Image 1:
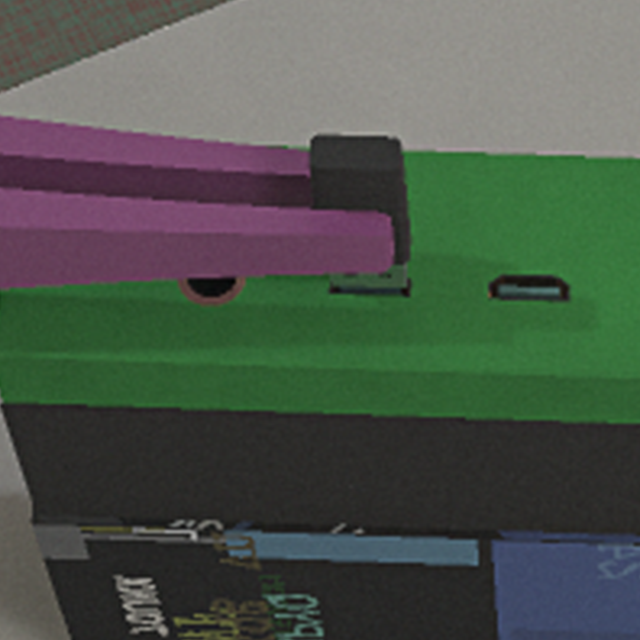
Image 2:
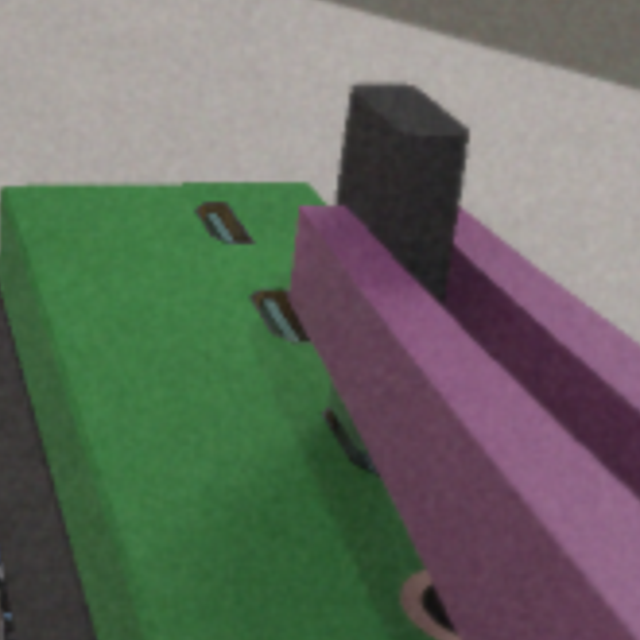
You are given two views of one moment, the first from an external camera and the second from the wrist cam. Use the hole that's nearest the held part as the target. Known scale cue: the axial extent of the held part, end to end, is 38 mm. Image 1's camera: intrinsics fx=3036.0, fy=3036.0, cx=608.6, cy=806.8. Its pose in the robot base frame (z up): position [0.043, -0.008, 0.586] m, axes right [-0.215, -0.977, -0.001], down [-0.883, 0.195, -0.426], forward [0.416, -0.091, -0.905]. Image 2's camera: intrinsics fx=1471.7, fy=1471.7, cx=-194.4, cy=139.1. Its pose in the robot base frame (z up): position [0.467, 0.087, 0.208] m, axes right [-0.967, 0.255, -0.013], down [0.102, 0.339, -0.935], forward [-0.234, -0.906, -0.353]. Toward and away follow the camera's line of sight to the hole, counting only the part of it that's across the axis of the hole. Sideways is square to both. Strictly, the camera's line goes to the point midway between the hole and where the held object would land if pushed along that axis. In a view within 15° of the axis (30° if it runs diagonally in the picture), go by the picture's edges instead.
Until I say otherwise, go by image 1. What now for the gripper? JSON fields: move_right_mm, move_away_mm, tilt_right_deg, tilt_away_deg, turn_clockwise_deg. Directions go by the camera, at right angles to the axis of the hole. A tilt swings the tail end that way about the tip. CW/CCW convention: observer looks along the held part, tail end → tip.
{"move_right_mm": 0.0, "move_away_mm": -0.1, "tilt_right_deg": 0, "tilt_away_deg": 0, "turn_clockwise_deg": 0}
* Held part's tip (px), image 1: (370, 277)
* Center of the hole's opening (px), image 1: (370, 282)
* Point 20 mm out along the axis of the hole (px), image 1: (362, 217)
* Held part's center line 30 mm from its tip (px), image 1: (358, 178)
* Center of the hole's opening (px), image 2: (361, 438)
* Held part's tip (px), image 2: (362, 427)
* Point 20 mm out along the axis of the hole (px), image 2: (384, 276)
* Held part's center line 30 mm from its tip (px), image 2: (398, 176)
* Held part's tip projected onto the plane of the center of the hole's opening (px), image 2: (360, 438)
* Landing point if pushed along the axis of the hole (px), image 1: (370, 281)
